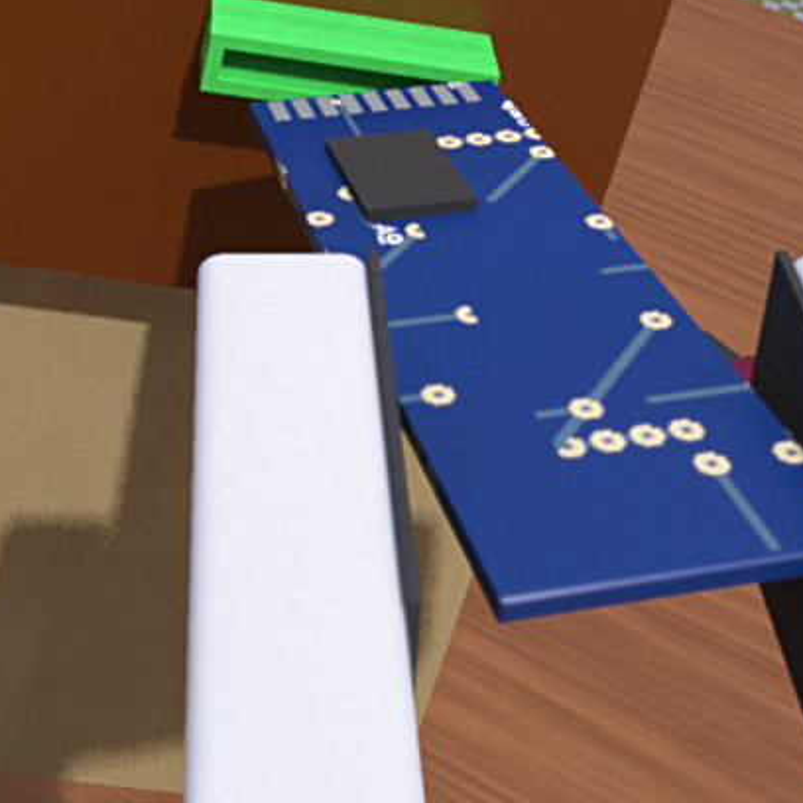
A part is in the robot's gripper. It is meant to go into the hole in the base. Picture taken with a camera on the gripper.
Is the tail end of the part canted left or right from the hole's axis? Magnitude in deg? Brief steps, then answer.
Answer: Tip at [371, 98]
50 mm back along its center line: [611, 460]
If it were straight, that would be at [432, 559]
The difference has a component of 188.3 px right
At about 17.55 px/mm, that's 188.3 / 17.55 = 10.7 mm
Its tail end leans asin(10.7 / 50) = 12° that way, so its tip points left
Final answer: 12 degrees right

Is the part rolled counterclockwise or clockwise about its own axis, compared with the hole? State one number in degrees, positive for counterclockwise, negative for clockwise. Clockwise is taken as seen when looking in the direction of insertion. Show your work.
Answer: Across its tip, its midline runs from [249, 110] to [490, 87]
Matched to the hole, that would run from [251, 91] to [487, 106]
So it's rolled about 10° counterclockwise
Final answer: 10

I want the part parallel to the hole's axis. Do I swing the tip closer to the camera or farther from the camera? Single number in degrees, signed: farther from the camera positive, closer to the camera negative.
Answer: -6

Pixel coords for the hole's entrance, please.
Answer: [349, 83]

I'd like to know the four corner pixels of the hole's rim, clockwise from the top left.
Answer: [224, 48], [481, 86], [472, 117], [217, 79]

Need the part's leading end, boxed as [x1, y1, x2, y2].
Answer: [249, 78, 490, 119]

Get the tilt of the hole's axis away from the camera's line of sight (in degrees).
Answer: 32

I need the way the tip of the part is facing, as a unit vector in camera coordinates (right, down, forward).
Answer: [-0.20, -0.37, 0.91]

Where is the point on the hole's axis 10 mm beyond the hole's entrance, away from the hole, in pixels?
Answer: [357, 148]

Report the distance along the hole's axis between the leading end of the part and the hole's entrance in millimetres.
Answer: 3.7 mm

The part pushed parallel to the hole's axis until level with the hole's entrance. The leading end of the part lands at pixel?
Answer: [368, 75]

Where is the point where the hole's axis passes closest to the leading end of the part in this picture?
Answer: [352, 106]
